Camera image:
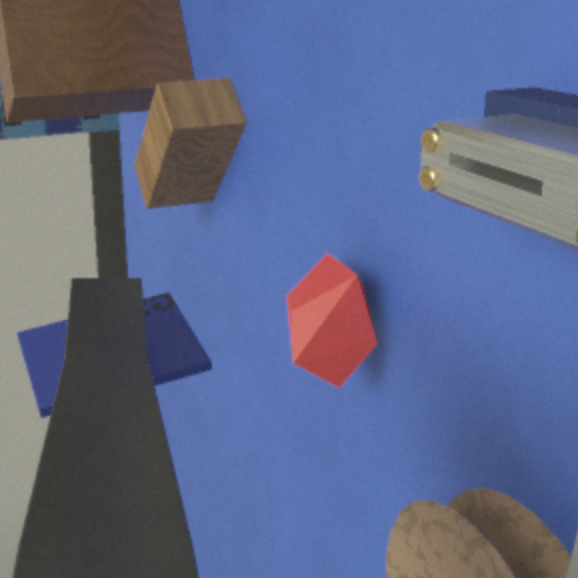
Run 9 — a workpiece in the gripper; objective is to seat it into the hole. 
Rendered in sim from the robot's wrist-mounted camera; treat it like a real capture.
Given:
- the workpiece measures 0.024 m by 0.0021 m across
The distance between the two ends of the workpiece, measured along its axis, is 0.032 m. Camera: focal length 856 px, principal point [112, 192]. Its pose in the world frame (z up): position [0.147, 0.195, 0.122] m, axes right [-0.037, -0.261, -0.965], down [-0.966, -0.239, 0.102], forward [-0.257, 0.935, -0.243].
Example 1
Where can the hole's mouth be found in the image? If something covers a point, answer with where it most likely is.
[492, 172]
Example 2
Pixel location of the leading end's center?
[189, 328]
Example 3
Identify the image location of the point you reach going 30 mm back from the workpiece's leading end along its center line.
[38, 369]
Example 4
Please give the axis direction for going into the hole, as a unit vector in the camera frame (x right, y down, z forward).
[0.96, -0.10, 0.24]
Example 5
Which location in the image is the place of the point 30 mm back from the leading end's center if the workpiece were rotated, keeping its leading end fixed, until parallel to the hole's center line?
[36, 351]
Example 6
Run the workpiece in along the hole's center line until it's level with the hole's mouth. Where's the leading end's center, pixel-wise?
[424, 293]
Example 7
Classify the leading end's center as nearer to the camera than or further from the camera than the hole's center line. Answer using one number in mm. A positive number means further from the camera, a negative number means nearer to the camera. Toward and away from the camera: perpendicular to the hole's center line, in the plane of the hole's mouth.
27.3
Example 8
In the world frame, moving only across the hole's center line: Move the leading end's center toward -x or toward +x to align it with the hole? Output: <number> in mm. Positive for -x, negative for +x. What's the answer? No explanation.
-29.7
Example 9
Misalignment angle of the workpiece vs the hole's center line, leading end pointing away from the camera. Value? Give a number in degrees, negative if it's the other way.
-5
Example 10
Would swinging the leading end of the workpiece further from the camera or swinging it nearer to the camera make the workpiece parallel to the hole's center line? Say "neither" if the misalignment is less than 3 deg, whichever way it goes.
Further
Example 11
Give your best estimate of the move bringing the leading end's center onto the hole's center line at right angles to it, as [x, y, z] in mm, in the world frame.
[29.7, -17.6, 0.0]
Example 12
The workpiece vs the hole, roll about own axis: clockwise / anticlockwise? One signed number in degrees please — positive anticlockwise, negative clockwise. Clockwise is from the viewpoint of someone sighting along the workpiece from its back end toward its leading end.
-11
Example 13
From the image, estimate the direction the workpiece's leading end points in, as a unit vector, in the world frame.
[0.14, -0.03, -0.99]
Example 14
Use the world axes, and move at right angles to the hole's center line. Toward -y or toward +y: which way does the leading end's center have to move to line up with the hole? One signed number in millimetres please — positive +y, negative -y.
-17.6
